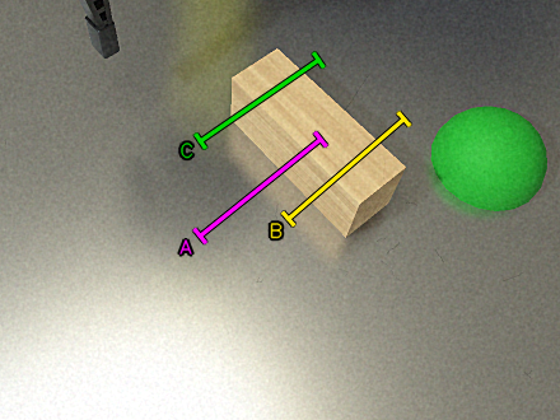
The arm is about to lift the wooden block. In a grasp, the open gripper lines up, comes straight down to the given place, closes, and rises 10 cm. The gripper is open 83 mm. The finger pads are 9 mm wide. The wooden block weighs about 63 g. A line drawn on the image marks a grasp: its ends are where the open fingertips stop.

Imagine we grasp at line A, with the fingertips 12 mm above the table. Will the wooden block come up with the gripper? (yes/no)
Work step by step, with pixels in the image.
Open fingertips: [200, 236] and [320, 139]
Way in: a finger hits the wooden block at [337, 117].
Answer: no
